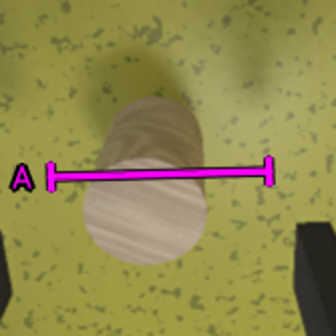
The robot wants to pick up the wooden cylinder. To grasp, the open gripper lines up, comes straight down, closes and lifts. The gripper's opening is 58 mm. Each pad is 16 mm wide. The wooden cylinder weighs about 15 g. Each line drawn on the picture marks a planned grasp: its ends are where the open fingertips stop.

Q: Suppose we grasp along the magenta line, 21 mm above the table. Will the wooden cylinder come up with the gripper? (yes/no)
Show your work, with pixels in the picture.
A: Open fingertips: (51, 177) and (269, 171)
Way in: clear.
The fingers overlap it by 18 mm from their tips.
Width at the pads: 28 mm
Once gripped, the pads press on it head-on.
Weight: about 15 g
Center of mass: (150, 172), 0 mm horizontally from the middle of where it's gripped
The pads can hold that.
Answer: yes
